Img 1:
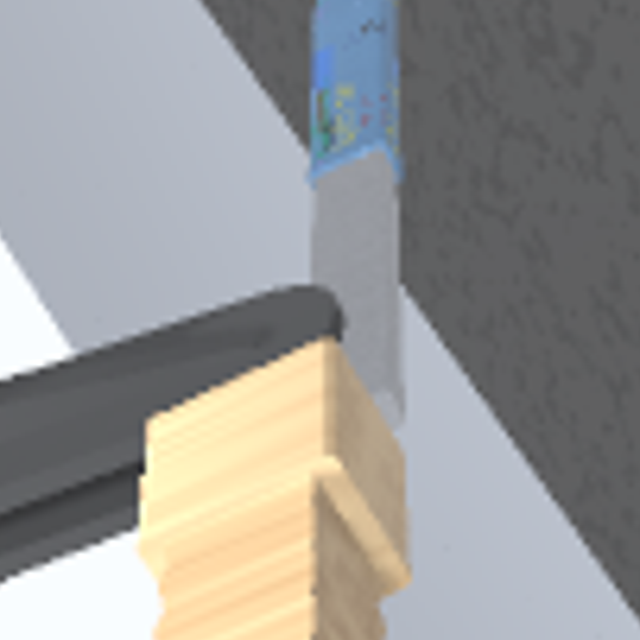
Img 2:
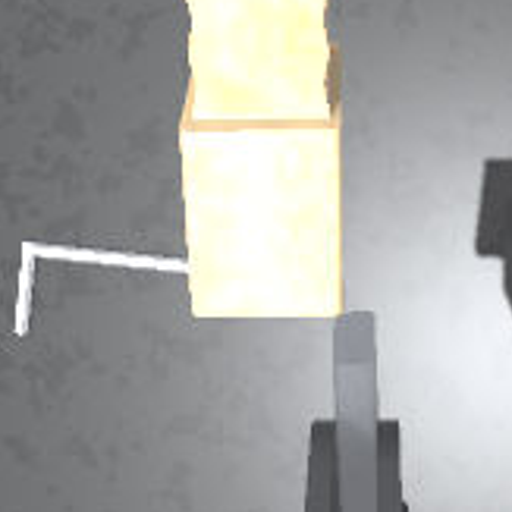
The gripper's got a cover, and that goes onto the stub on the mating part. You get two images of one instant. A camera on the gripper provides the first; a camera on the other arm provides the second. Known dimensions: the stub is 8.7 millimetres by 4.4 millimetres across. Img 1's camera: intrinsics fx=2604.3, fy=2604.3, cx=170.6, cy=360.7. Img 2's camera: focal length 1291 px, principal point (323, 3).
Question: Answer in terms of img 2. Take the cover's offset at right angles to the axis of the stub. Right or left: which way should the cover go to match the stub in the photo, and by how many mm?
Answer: Right, 7.9 mm

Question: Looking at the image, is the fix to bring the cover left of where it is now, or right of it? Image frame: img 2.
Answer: The fix is to bring it right.

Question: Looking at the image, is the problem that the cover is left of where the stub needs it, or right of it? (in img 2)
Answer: It's left of it.

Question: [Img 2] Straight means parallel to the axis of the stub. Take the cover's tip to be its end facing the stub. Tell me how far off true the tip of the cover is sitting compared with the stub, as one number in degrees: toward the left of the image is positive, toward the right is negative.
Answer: 2°

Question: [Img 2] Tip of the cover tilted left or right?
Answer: Left

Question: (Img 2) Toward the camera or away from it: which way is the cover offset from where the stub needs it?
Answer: Toward

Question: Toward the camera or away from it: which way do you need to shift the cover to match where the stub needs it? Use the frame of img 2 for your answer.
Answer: Away

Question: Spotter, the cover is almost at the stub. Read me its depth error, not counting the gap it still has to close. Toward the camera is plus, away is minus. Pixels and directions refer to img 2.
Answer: +3.2 mm
